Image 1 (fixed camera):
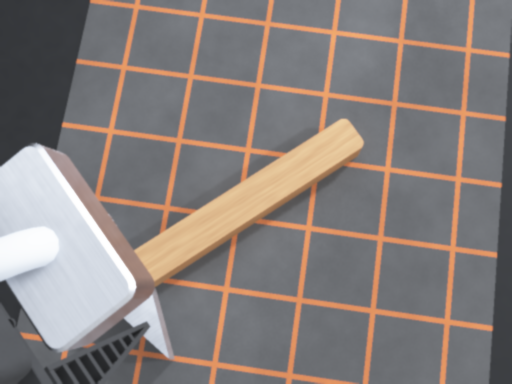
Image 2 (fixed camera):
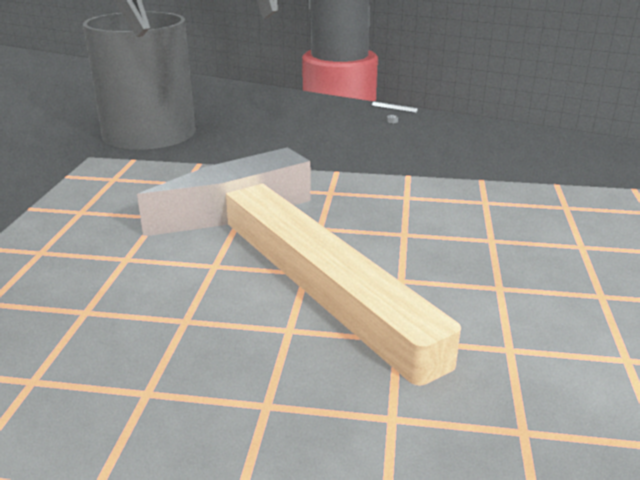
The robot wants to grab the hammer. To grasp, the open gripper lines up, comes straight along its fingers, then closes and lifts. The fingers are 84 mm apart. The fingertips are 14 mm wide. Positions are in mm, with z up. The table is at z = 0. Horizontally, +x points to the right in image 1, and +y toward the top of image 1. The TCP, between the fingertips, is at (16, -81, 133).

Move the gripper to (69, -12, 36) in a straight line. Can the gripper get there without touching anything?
Yes
